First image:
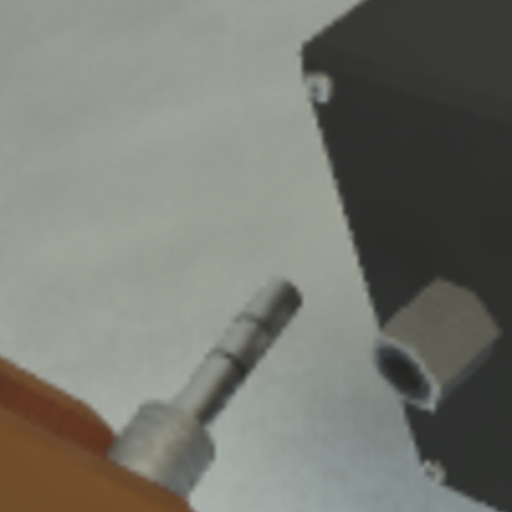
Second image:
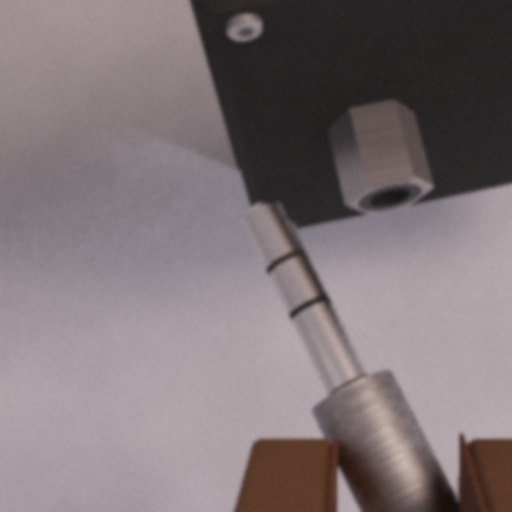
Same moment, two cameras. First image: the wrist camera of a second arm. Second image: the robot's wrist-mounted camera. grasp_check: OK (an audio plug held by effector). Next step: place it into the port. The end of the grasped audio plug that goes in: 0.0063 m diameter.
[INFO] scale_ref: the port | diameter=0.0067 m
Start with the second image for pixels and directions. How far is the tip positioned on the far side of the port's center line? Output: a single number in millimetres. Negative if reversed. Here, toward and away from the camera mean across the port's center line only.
-10
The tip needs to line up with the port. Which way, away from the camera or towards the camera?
away
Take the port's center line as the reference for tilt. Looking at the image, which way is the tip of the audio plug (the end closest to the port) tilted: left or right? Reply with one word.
left
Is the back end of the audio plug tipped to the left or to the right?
right
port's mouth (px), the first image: (402, 373)
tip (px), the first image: (286, 290)
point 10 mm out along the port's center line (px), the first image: (355, 417)
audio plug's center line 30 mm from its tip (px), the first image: (176, 434)
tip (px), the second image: (259, 208)
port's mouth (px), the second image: (390, 197)
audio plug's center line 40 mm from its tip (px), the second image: (384, 457)
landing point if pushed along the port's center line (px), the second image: (258, 204)
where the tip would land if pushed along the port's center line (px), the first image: (289, 287)
